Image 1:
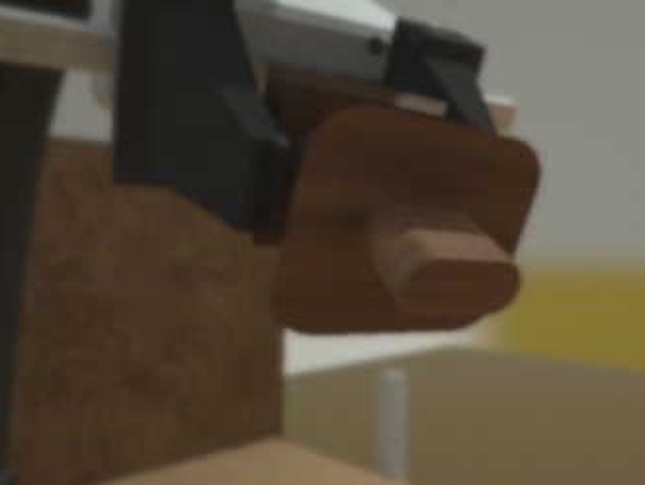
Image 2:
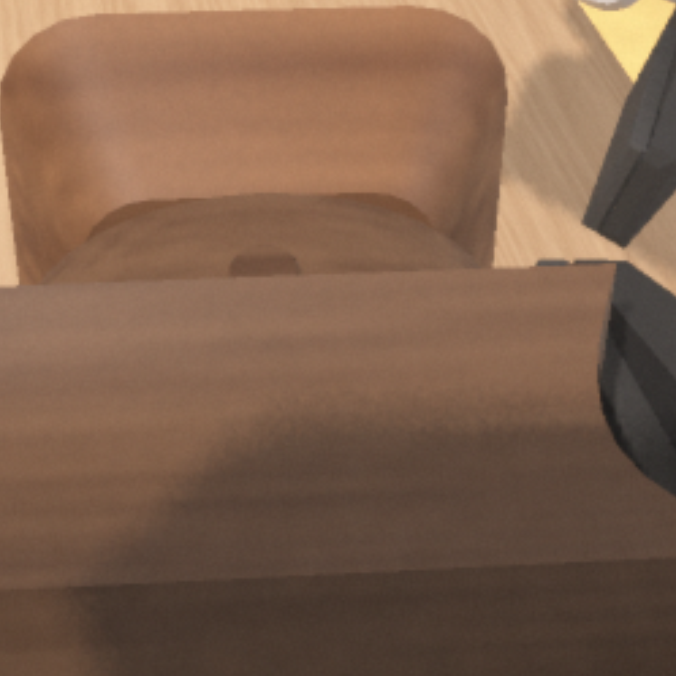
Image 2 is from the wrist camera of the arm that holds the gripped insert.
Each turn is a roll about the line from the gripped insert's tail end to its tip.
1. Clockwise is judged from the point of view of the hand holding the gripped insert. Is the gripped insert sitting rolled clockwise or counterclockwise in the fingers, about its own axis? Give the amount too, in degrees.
Counterclockwise, 3.9°
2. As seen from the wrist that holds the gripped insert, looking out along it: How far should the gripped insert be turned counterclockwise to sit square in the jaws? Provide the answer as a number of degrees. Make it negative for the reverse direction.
-3.9
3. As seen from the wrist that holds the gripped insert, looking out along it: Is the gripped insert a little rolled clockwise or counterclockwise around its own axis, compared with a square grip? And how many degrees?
Counterclockwise, 3.9°
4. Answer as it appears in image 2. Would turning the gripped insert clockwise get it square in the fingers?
Yes
